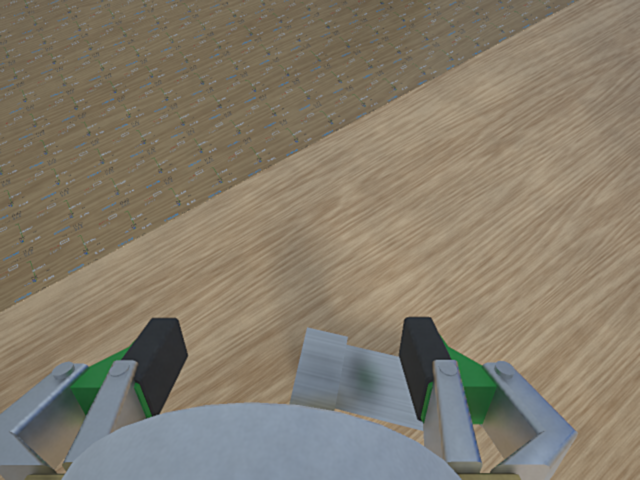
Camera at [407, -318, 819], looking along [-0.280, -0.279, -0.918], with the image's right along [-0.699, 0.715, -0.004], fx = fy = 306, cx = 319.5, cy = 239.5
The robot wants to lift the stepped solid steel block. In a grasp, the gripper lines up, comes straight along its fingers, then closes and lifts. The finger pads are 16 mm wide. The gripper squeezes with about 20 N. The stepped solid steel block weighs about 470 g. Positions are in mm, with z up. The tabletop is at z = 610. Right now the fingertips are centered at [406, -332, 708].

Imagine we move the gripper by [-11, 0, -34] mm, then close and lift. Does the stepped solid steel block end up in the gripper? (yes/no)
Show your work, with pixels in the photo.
Open fingertips: [235, 327] and [398, 327]
Their height above the table: 64 mm
Way in: clear.
Between the pads: nothing. They close 8 mm to the side of it.
Answer: no

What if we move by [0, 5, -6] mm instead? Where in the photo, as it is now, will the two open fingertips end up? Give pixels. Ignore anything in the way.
[199, 349] and [407, 348]

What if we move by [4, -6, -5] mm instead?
[172, 334] and [377, 333]

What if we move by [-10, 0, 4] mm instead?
[202, 315] and [420, 315]

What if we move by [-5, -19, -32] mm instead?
[197, 306] and [358, 305]

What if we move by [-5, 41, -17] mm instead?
[282, 414] and [488, 413]

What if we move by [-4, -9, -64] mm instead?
[228, 331] and [363, 331]

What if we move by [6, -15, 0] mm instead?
[145, 319] and [356, 319]

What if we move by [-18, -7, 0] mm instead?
[213, 287] and [417, 287]
